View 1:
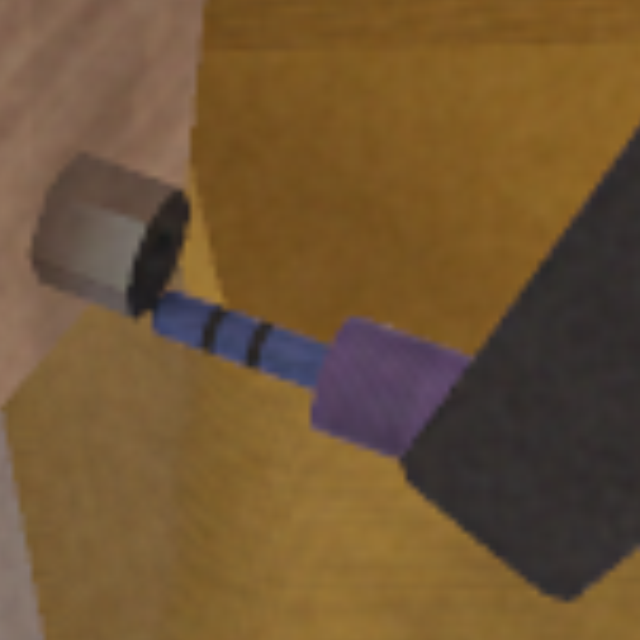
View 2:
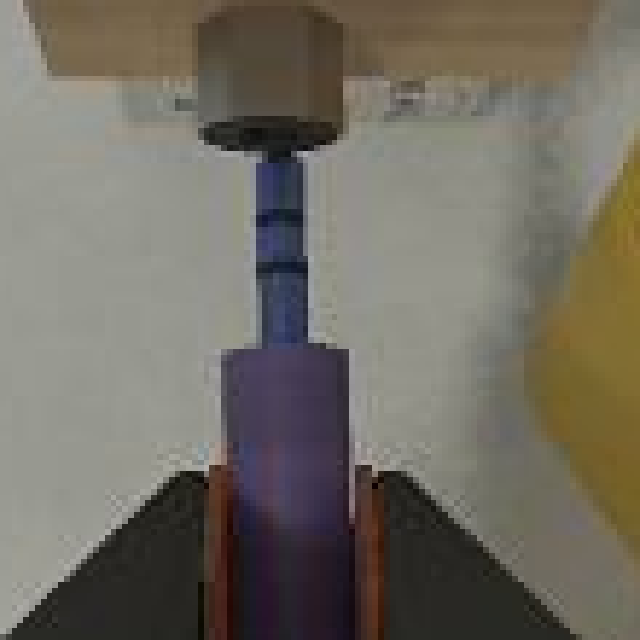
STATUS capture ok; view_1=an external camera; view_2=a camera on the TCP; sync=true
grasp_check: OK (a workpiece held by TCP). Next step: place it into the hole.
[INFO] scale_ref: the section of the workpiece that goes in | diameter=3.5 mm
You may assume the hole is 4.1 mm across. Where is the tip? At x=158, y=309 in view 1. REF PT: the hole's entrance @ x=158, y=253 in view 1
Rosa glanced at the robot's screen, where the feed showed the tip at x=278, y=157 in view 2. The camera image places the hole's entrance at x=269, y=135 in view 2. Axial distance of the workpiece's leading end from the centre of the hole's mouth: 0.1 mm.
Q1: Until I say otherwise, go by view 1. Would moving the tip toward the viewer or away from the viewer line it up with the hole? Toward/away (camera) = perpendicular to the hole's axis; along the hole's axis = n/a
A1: Toward
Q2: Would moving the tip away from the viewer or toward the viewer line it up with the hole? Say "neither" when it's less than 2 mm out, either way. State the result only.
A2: Toward
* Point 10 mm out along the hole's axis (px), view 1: x=284, y=301
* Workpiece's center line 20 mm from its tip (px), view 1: x=414, y=401
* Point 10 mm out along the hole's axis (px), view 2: x=269, y=279
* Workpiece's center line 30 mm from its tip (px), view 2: x=290, y=589
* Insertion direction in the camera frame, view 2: [0.00, -0.97, 0.22]
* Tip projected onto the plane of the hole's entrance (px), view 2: x=278, y=156
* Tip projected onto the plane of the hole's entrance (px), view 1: x=156, y=308
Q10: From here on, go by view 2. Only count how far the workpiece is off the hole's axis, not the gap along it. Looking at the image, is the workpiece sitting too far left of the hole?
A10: No
